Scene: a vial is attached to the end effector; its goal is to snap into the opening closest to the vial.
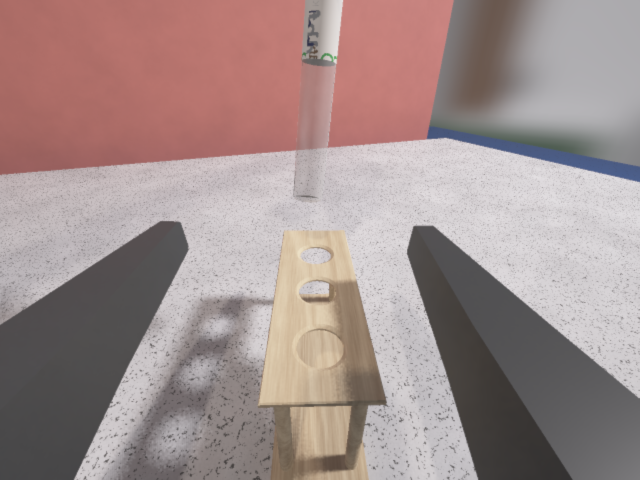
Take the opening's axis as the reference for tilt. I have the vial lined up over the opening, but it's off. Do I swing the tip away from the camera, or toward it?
Away from the camera.
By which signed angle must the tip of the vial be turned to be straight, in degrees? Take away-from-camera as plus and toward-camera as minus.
+7.2°
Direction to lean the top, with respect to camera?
Toward the camera.
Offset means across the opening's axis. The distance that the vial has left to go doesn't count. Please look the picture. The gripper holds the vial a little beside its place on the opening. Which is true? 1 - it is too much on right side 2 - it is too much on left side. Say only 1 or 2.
2
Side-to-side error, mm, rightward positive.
-3.9 mm
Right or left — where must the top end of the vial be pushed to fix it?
It must be pushed to the left.
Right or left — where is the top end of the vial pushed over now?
It is pushed over to the right.
